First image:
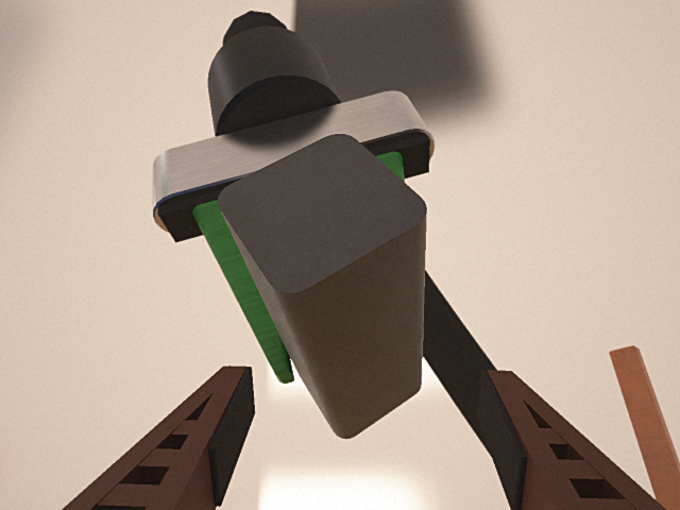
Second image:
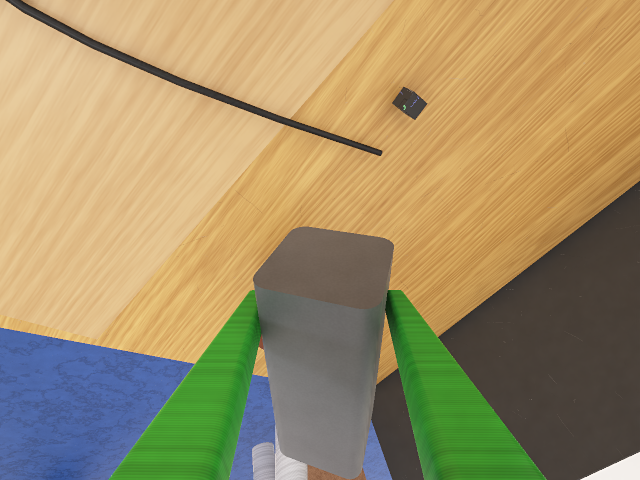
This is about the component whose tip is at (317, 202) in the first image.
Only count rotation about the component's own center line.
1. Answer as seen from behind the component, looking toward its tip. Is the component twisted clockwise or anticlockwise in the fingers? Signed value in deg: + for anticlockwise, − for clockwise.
-17
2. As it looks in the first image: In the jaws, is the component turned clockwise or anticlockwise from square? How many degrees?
17 degrees anticlockwise
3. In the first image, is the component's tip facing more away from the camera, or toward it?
Toward
